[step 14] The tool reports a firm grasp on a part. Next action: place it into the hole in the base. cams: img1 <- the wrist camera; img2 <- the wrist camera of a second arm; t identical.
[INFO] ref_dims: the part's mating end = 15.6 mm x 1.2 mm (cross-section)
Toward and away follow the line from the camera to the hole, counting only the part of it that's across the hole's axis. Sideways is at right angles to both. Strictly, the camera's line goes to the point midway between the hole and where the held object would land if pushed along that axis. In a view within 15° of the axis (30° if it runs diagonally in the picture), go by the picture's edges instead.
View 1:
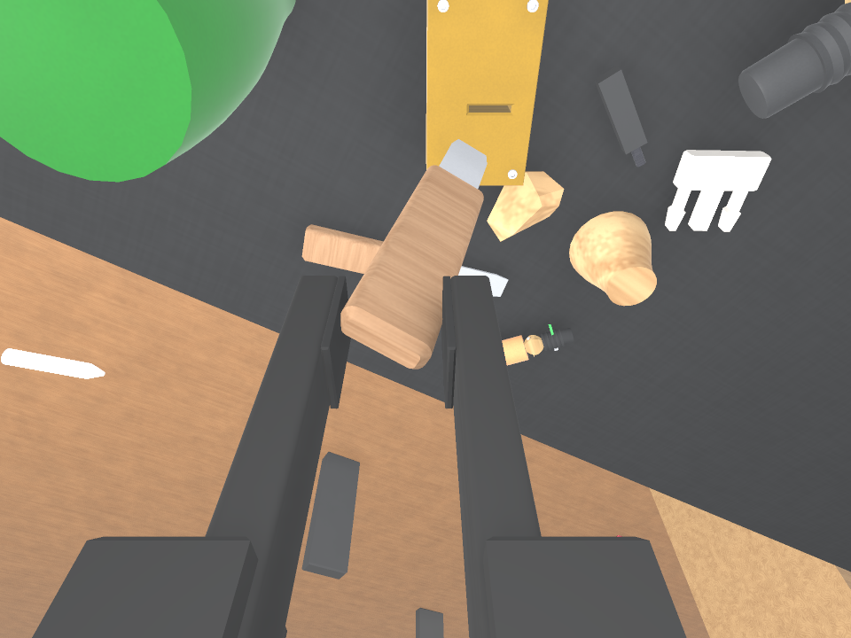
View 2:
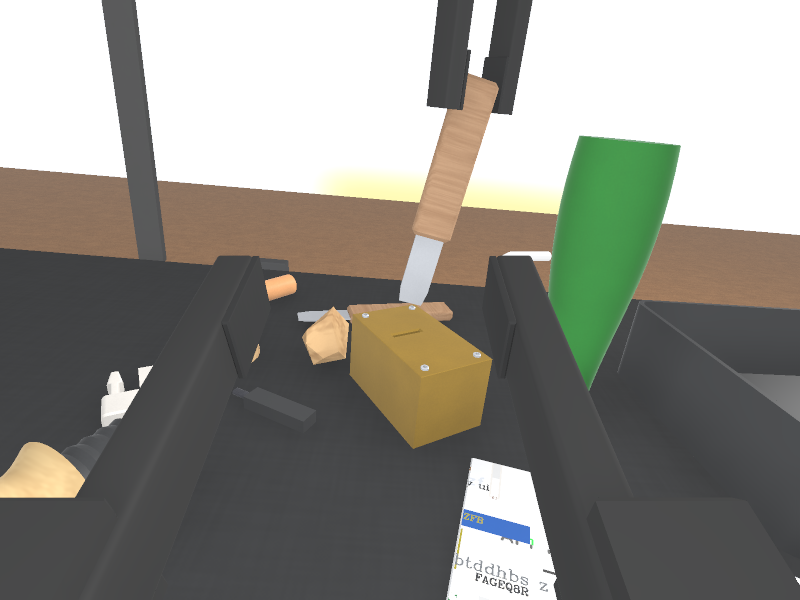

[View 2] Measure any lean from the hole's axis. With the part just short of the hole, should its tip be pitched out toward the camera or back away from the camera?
Back away from the camera
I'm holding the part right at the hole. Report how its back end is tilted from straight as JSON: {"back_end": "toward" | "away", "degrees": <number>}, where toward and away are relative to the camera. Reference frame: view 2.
{"back_end": "away", "degrees": 8.2}
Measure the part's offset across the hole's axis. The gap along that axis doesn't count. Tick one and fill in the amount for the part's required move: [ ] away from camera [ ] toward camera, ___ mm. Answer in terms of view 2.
Toward camera, 13.4 mm
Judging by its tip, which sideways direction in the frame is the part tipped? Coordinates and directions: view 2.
Left
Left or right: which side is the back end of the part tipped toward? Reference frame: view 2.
Right
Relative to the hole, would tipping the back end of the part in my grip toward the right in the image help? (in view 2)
No
